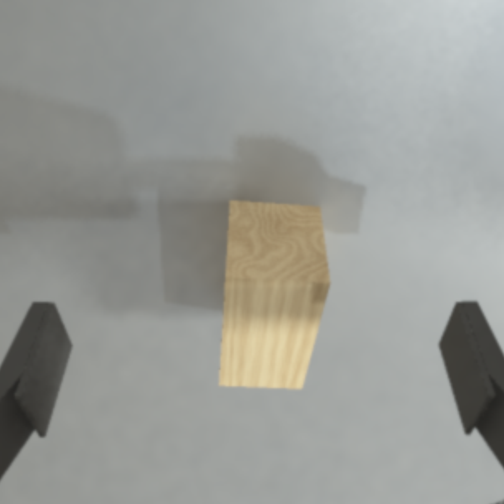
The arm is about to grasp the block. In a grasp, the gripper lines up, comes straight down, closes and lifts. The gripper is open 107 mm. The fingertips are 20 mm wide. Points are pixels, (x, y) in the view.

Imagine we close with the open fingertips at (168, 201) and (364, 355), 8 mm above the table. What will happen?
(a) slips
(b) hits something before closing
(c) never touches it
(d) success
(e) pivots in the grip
d
